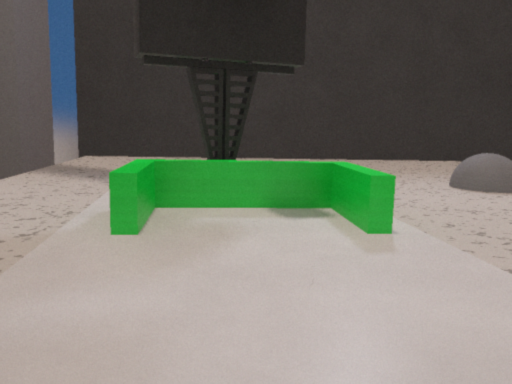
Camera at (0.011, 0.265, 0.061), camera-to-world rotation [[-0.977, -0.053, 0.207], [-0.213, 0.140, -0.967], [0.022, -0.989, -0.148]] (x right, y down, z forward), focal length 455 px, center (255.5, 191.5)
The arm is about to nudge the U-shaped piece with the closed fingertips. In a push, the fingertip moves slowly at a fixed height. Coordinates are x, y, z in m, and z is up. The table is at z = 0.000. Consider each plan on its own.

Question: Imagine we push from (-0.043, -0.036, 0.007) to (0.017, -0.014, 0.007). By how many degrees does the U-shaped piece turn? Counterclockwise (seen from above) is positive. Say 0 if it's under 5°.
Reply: -9

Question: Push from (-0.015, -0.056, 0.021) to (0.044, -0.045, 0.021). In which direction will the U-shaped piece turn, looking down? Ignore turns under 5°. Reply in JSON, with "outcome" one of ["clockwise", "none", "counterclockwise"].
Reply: {"outcome": "none"}

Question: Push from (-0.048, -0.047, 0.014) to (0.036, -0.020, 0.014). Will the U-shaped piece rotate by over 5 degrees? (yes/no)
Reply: yes
